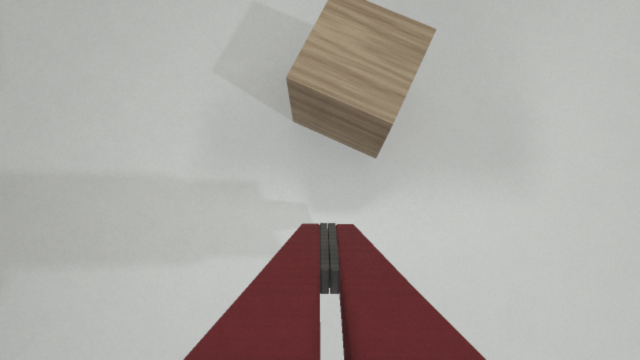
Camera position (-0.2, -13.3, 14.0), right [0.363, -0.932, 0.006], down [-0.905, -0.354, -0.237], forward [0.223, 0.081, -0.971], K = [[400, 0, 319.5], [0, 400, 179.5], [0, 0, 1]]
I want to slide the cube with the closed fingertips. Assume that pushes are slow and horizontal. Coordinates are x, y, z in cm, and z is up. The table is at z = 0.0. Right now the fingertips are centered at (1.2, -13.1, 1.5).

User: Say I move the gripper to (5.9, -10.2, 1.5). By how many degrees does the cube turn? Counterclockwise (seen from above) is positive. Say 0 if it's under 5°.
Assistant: -36

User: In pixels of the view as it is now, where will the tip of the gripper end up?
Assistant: (300, 73)

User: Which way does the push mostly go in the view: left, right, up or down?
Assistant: up

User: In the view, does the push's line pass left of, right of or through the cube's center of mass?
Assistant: Left of it
